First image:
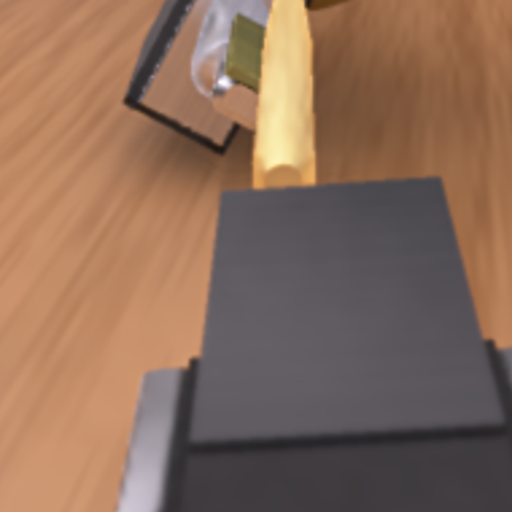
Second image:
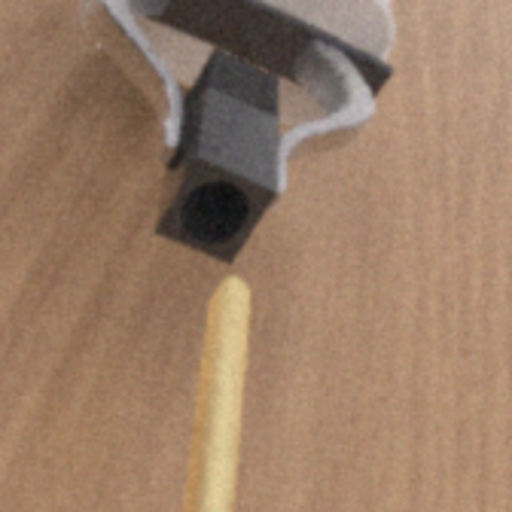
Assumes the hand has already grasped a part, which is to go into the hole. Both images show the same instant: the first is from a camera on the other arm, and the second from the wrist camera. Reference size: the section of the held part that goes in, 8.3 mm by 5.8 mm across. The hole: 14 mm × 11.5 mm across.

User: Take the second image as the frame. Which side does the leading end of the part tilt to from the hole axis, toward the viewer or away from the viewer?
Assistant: toward

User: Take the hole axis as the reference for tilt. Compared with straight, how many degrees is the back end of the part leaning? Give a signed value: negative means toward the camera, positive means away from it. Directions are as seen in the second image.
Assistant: +2°

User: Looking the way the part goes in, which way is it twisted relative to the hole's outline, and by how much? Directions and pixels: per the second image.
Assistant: Counterclockwise, 3°

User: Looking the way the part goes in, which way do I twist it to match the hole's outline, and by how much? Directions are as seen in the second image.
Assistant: Clockwise, 3°

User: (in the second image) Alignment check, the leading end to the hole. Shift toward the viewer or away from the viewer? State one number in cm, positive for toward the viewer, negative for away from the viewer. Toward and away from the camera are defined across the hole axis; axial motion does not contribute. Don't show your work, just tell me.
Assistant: +0.16

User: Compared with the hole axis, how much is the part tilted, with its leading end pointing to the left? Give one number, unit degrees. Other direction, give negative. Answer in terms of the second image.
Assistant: -1

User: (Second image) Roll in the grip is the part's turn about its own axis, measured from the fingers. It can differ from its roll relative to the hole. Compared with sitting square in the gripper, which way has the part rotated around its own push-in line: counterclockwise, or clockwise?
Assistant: It has rotated clockwise, by 30 degrees.

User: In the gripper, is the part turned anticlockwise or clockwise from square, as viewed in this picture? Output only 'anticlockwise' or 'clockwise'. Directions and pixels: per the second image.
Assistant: clockwise

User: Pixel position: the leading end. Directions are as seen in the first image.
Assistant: [283, 189]

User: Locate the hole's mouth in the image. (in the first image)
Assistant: [337, 298]

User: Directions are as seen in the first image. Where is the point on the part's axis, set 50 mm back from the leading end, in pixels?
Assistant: [287, 60]

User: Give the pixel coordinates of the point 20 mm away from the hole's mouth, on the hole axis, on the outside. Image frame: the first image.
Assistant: [331, 202]

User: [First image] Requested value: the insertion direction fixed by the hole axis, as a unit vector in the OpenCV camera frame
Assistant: [-0.02, 0.43, -0.90]

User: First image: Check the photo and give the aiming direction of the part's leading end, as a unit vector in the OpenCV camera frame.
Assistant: [-0.02, 0.39, -0.92]

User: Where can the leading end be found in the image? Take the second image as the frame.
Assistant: [231, 287]

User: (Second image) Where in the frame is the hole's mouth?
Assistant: [214, 212]

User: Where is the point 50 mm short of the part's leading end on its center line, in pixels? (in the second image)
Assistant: [209, 495]

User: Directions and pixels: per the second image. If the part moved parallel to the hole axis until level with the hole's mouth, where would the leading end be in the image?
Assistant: [235, 221]

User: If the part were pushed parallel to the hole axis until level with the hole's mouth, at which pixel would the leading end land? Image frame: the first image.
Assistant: [281, 301]
